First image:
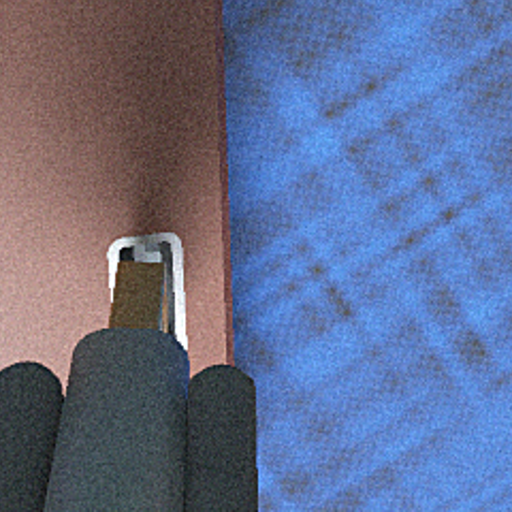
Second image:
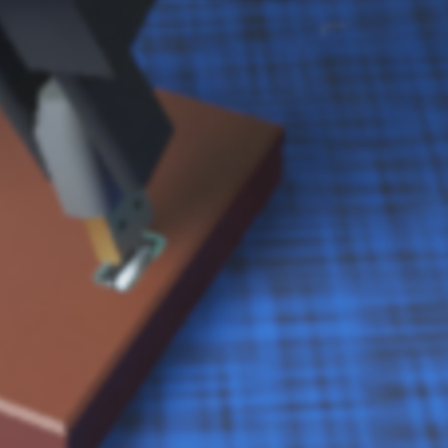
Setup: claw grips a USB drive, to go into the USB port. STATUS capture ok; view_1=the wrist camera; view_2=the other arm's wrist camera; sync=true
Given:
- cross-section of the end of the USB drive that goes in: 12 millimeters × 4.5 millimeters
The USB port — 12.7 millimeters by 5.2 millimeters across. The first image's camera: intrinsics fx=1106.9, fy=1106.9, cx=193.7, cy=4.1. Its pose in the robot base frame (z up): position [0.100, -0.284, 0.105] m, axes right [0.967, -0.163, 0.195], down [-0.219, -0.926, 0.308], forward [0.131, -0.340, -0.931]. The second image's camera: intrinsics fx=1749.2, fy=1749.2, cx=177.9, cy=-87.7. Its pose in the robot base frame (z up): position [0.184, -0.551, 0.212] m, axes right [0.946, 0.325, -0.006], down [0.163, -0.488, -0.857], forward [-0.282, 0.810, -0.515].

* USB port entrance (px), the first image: (148, 301)
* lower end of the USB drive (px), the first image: (143, 312)
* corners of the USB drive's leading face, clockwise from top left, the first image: (117, 259), (166, 260), (168, 363), (121, 362)
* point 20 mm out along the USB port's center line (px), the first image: (187, 441)
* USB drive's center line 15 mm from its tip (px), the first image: (130, 435)
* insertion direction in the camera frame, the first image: [-0.20, -0.31, 0.93]
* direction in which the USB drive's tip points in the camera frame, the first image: [0.03, -0.41, 0.91]
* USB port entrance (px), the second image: (129, 260)
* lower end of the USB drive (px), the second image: (127, 238)
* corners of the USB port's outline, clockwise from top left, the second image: (133, 232), (161, 241), (125, 288), (97, 279)
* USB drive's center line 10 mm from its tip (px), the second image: (111, 192)
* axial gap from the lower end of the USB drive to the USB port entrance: 3 mm
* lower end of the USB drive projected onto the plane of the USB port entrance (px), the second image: (127, 254)
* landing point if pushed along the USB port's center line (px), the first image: (137, 293)
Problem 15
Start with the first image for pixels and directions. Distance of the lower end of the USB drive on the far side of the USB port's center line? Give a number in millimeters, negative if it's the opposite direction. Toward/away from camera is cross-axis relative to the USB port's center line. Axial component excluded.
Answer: -1
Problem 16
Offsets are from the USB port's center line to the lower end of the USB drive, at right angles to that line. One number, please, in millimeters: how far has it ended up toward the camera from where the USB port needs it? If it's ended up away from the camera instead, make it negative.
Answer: +1 mm
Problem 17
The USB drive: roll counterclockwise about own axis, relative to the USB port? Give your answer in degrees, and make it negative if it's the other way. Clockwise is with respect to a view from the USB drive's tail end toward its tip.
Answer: -1.4
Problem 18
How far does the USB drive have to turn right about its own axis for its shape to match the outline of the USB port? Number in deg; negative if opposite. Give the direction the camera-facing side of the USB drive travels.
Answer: -1.4
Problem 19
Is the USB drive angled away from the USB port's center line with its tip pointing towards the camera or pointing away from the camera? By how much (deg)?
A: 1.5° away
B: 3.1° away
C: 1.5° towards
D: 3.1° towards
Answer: D
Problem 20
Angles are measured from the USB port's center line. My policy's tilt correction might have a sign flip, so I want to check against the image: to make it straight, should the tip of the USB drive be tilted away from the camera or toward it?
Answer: The tip should be tilted away from the camera.
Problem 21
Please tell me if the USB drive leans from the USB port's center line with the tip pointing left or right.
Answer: right
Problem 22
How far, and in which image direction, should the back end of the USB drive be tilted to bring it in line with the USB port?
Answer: 13.8° to the right
